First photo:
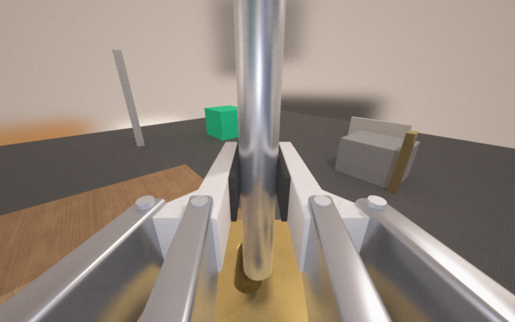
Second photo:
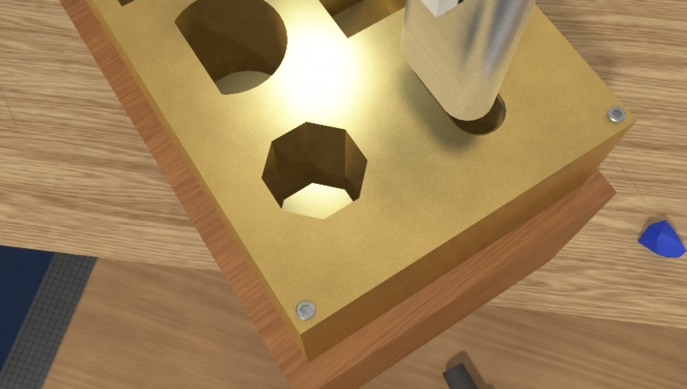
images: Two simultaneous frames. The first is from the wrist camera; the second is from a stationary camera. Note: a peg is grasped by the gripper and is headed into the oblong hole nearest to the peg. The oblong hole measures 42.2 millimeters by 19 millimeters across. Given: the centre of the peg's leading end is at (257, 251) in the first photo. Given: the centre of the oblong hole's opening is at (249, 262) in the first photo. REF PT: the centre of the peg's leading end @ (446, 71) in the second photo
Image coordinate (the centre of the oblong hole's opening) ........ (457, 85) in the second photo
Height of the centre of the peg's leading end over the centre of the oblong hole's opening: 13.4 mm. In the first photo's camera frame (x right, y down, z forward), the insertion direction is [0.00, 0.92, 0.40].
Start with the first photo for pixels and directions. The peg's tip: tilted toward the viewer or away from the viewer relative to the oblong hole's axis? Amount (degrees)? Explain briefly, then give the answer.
Tip at (257, 251)
50 mm back along its center line: (258, 190)
If it were straight, that would be at (258, 190)
The difference has a component of 0.0 px away from the viewer
At about 0.92 px/mm, that's 0.0 / 0.92 = 0.0 mm
Its upper end leans asin(0.0 / 50) = 0° that way
Answer: 0 degrees

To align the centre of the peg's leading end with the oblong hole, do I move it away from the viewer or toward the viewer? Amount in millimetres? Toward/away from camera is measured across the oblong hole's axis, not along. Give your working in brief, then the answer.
The first photo: tip at (257, 251), oblong hole at (249, 262)
The second photo: tip at (446, 71), oblong hole at (457, 85)
Let g be the gap along the axis, d the offset away from the first photo's camera, and s the offset to the right in the first photo
s ≈ 6.2 mm
In the first photo it looks 6.8 mm out along the axis: 0.62 g + 0.79 d - 0.02 s = 6.8
In the second photo it looks 3.6 mm out along the axis: 0.51 g - 0.53 d - 0.68 s = 3.6
Solving: g = 13.5 mm, d = -1.8 mm
Answer: Away, 1.8 mm
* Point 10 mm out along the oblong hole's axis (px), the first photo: (248, 252)
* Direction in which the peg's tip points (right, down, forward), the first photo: [0.00, 0.92, 0.40]
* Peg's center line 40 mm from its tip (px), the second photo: (464, 1)
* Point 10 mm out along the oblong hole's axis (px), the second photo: (462, 71)
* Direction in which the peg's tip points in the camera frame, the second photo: [0.00, 0.36, 0.93]
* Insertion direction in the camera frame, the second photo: [0.00, 0.36, 0.93]
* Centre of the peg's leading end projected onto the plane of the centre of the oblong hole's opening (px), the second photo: (441, 90)
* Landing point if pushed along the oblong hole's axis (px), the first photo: (257, 264)

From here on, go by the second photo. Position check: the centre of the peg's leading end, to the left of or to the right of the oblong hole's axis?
Left
